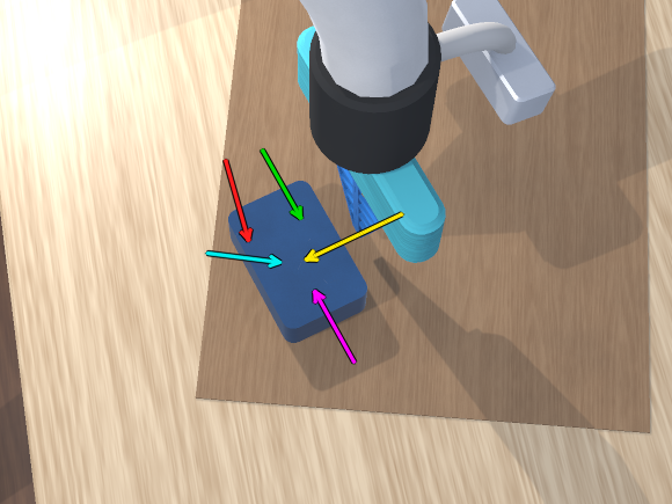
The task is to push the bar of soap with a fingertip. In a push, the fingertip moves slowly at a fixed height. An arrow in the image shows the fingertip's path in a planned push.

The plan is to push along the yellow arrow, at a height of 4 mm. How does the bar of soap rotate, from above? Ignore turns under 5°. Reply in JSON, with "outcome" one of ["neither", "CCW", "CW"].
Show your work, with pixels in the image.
The push goes from (401, 214) to (306, 259).
In the image, it goes mostly left.
The center of mass is at (297, 261). Projected to the push's height, it's at (297, 266).
The push's line passes through the center of mass.
Pushing left, through the center of mass, slides it with almost no turn.
Answer: {"outcome": "neither"}
